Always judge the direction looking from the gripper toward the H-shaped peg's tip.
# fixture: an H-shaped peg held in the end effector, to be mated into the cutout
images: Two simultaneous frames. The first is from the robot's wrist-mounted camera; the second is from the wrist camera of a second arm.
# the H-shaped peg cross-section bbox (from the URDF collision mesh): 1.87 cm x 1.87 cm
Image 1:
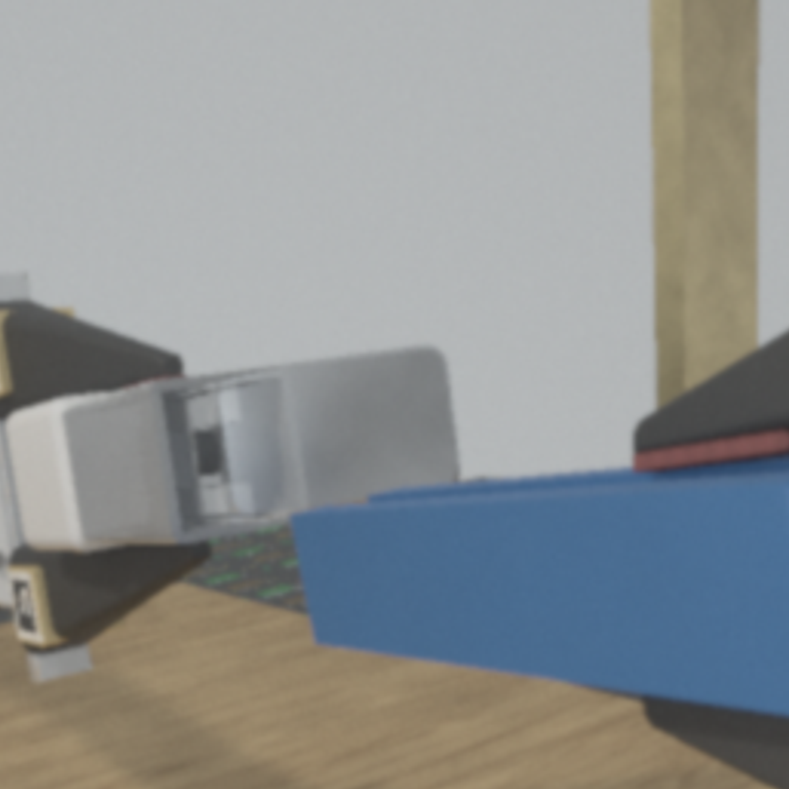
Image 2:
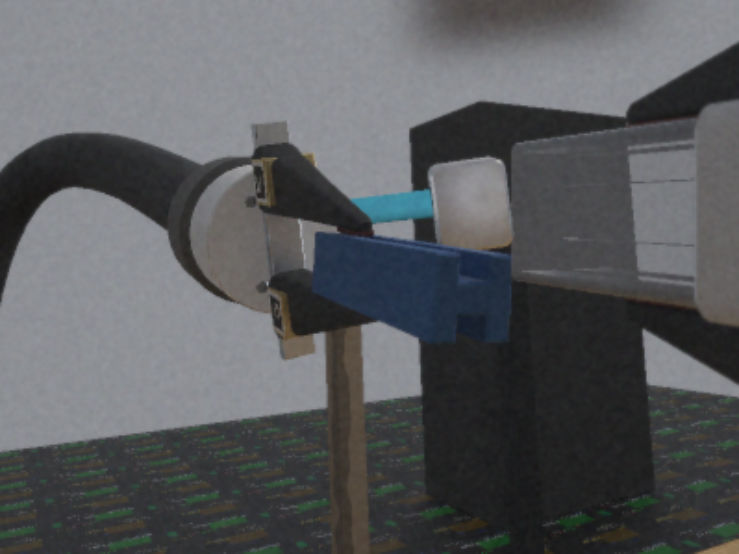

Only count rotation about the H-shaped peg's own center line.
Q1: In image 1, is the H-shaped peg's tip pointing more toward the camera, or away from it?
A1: away
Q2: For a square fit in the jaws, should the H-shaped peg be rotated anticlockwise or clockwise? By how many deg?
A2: 11.6° clockwise
